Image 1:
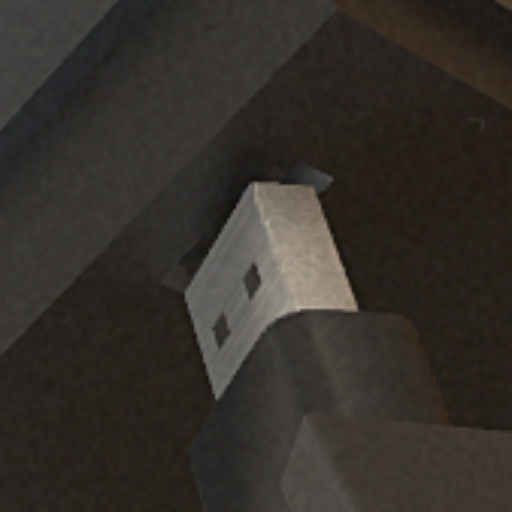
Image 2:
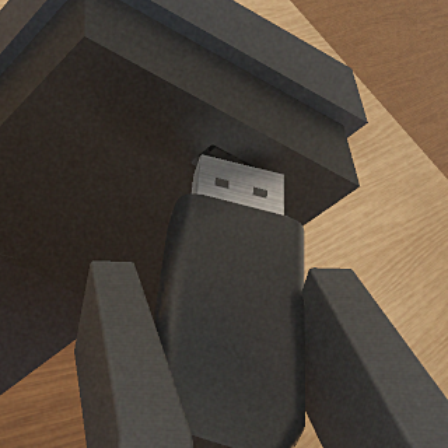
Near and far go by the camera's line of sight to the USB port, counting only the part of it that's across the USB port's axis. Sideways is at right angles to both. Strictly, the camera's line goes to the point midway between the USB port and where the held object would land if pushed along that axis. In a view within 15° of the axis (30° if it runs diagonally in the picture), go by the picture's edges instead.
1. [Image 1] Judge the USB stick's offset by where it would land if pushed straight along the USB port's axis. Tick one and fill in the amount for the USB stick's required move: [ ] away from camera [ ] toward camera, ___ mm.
Away from camera, 1 mm

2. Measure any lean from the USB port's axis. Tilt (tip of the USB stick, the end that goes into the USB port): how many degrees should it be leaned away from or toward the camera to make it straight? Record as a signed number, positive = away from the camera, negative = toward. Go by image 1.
4.3°

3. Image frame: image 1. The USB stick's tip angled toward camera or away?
toward

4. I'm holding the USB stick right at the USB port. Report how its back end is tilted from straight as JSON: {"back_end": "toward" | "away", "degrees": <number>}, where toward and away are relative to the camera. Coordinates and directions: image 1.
{"back_end": "away", "degrees": 4.3}

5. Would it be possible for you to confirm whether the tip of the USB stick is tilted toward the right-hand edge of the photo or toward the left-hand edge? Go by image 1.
It is tilted toward the right-hand edge.

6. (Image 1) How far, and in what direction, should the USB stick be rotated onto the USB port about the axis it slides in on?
26.0 degrees clockwise
